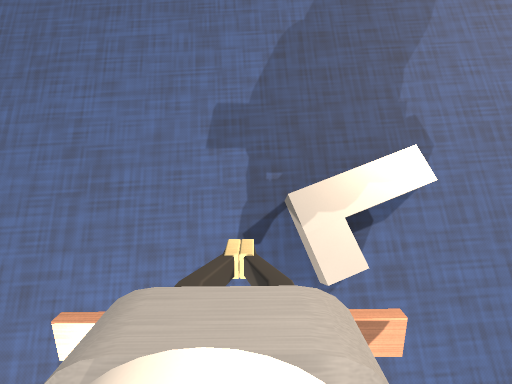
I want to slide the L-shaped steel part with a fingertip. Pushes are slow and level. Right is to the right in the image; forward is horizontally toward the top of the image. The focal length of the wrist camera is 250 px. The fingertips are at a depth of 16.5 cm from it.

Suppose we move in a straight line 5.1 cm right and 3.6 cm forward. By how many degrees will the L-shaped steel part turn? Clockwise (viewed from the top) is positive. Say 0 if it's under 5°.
15

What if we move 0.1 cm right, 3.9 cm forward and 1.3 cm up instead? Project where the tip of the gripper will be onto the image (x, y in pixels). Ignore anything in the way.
(242, 187)
